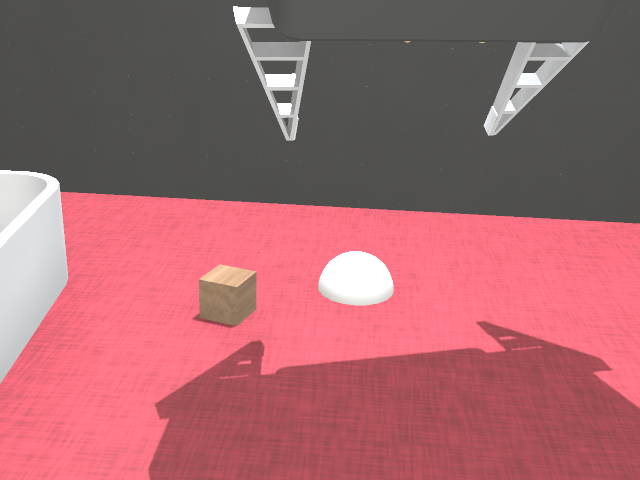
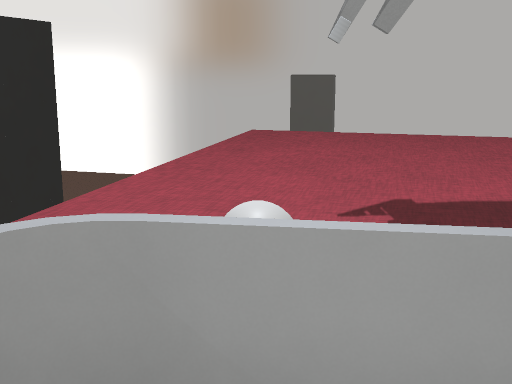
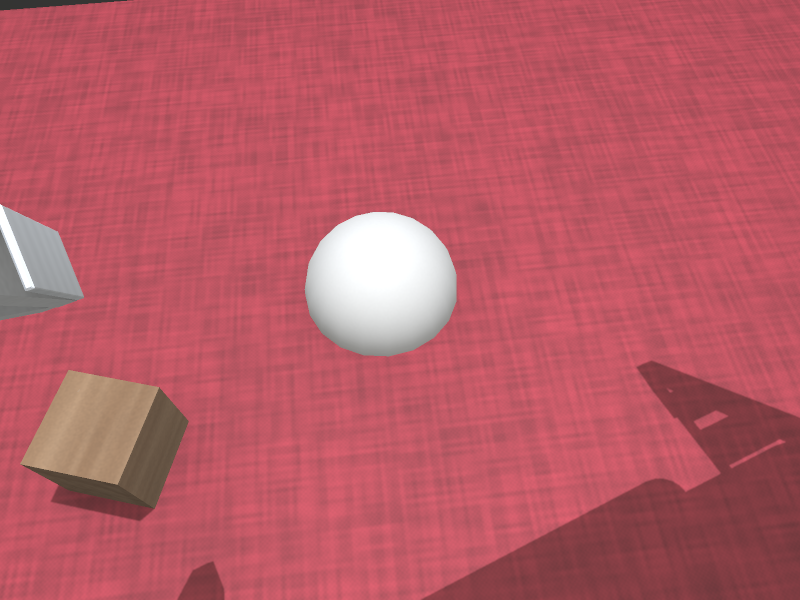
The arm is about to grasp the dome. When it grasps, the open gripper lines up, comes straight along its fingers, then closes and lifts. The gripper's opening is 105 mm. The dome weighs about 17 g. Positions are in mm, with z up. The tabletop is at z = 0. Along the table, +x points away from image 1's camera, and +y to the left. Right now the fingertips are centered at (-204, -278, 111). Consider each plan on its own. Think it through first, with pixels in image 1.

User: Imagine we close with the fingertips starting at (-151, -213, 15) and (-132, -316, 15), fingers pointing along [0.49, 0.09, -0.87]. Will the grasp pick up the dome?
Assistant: Open fingertips: (271, 261) and (430, 255)
Their height above the table: 15 mm
Way in: clear.
The fingers overlap it by 12 mm from their tips.
They meet a corner or a slope.
That's too steep for friction to hold.
Answer: No.

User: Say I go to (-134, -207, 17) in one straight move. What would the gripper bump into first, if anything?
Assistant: Path of the gripper's tip: (392, 132) to (263, 248)
Height above the table: 111 mm to 17 mm
Nothing is in the way.
Answer: Nothing
